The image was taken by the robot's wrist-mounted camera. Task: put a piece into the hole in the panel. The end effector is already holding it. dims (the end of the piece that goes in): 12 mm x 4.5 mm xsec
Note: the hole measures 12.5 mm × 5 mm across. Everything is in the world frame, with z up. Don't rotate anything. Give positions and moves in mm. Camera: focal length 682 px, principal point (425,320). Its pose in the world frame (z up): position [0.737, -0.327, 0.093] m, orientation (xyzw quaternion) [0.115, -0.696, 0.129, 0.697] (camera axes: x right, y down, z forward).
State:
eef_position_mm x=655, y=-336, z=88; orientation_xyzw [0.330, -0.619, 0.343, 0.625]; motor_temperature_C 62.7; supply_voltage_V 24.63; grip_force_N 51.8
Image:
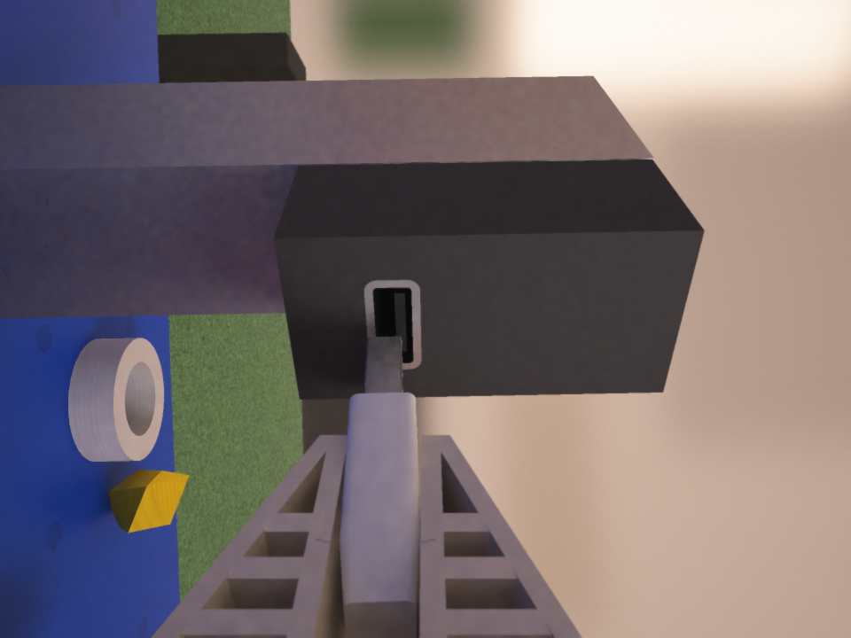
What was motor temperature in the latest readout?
62.7 C
